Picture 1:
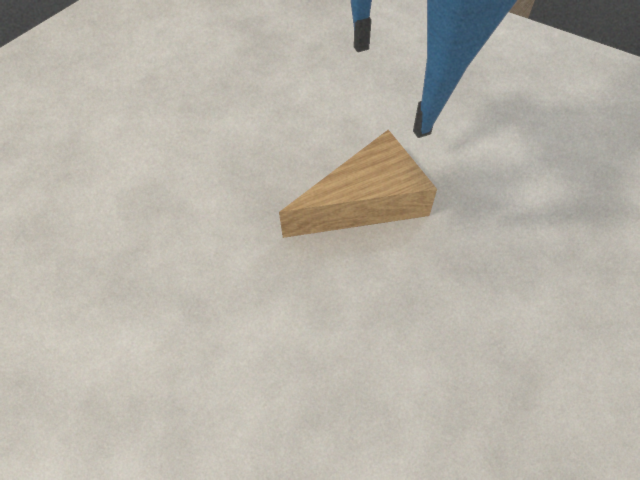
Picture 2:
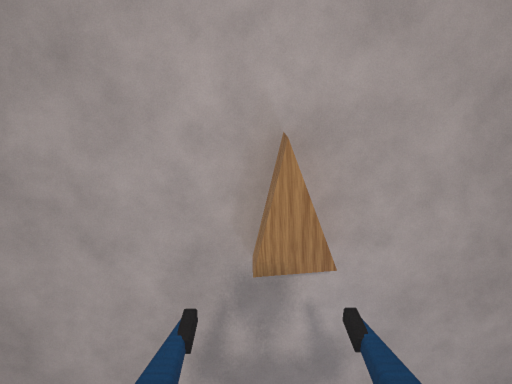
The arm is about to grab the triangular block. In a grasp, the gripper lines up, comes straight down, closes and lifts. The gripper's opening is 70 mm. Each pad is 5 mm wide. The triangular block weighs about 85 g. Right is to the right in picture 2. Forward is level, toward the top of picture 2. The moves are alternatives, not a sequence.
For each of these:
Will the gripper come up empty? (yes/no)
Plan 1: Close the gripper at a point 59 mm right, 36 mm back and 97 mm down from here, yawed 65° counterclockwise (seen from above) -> yes
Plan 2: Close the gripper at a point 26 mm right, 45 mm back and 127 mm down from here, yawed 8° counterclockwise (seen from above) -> yes
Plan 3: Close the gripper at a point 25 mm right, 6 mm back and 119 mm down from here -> no
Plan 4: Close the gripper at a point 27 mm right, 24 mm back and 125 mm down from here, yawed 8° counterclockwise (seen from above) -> no
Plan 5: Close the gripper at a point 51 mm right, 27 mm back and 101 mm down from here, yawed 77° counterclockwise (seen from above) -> yes
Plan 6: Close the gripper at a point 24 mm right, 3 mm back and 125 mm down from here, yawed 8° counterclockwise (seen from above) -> no
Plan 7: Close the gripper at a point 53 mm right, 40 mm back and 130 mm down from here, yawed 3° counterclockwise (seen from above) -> yes
